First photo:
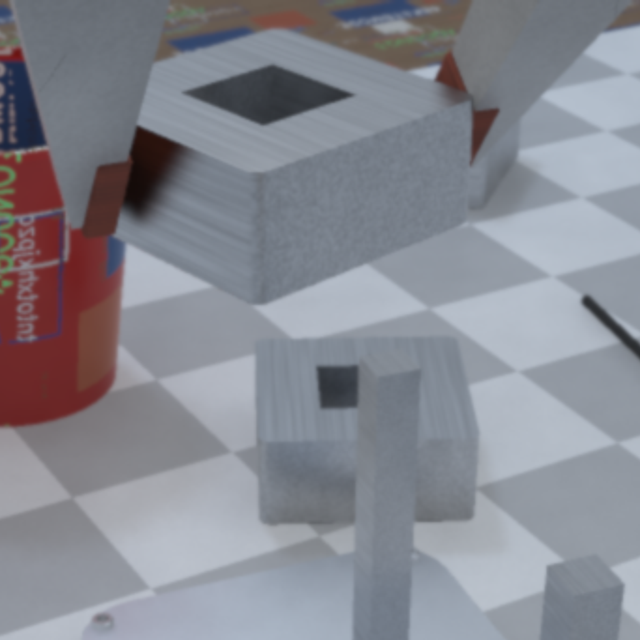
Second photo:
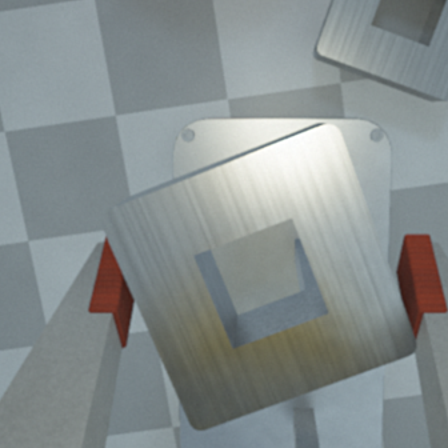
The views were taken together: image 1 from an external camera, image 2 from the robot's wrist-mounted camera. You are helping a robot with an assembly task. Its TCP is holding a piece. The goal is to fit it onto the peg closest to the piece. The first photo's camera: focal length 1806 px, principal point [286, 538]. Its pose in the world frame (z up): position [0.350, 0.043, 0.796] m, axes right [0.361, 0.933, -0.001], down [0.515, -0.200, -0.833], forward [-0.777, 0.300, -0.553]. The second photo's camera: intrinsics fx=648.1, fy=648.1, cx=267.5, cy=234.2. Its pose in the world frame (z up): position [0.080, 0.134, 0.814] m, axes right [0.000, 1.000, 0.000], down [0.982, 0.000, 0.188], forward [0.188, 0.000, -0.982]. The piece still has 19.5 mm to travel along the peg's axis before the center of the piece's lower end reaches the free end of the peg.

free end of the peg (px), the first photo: [389, 362]
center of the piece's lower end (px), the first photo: [268, 218]
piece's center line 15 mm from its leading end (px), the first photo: [268, 124]
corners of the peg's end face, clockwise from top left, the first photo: [359, 356], [401, 348], [421, 368], [377, 377]
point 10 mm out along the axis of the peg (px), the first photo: [391, 303]
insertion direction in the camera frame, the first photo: [0.00, 0.83, 0.55]
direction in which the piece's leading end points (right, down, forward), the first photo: [0.00, 0.83, 0.55]
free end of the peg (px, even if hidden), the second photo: [320, 306]
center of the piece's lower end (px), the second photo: [262, 259]
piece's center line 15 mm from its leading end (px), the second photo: [262, 278]
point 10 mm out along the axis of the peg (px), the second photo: [324, 319]
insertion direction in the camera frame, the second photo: [0.00, -0.19, 0.98]
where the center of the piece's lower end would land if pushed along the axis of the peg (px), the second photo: [263, 240]
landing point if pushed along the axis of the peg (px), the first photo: [269, 332]
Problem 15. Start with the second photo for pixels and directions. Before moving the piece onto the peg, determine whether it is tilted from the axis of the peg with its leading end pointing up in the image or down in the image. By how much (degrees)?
0 deg
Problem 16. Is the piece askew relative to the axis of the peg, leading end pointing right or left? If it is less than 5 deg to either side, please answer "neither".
neither
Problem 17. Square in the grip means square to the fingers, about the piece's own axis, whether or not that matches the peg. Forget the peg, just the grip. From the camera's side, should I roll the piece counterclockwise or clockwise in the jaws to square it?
clockwise
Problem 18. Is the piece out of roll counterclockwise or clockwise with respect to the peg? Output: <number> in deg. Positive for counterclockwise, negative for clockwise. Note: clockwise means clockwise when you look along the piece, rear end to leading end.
+21
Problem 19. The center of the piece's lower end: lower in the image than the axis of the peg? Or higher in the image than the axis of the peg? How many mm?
higher, 16 mm
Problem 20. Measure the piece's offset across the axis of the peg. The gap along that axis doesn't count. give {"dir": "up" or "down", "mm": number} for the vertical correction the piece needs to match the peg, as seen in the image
{"dir": "down", "mm": 16}
